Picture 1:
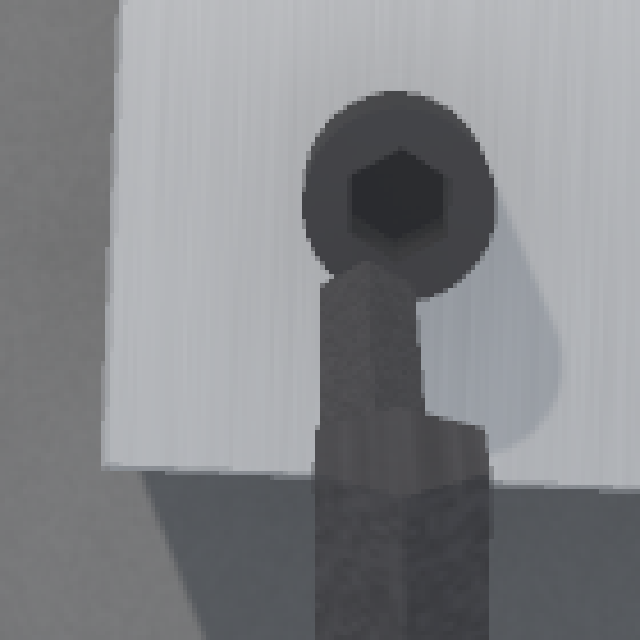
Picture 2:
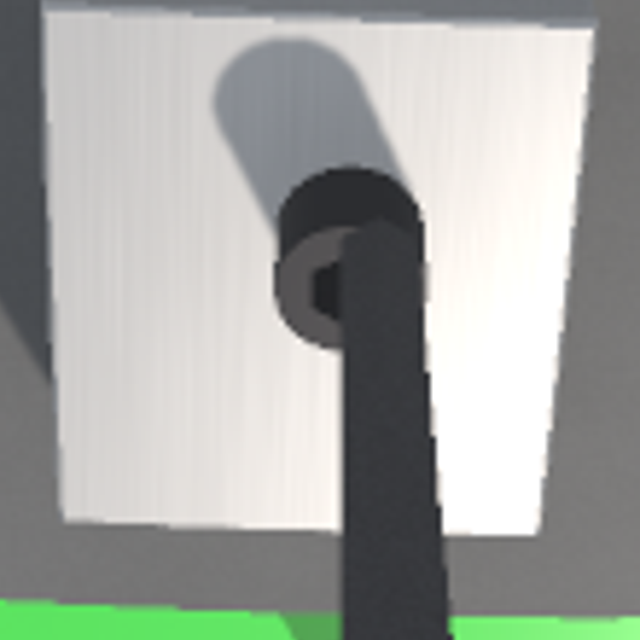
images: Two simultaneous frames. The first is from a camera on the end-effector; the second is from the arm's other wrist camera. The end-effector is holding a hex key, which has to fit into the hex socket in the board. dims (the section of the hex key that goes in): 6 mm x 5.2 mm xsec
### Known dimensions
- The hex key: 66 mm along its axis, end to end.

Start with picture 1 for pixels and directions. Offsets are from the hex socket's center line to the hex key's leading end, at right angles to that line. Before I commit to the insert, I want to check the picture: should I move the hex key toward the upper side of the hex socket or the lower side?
Move it toward the upper side in the picture.

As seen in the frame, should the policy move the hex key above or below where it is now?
Above

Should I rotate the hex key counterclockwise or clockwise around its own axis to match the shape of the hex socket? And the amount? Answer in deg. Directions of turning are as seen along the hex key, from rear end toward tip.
Clockwise, 2°

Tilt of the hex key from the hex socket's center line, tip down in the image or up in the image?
Up

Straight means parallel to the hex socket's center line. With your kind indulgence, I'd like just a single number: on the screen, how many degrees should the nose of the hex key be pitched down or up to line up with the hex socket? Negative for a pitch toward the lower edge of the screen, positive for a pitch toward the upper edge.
-12°

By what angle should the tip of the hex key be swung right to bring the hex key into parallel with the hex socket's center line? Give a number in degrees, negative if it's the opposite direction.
0
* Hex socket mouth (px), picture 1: (399, 205)
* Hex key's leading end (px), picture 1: (366, 308)
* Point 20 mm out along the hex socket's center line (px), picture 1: (408, 269)
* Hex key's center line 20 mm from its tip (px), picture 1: (373, 474)
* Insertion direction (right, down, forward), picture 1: [0.01, -0.01, 1.00]
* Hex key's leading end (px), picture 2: (378, 256)
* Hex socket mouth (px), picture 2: (350, 291)
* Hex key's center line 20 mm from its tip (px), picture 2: (383, 378)
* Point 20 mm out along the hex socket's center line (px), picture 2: (353, 467)
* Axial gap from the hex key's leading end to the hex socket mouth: 3.3 mm
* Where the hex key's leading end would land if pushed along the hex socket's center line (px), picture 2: (377, 230)
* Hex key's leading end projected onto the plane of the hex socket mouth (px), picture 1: (366, 297)
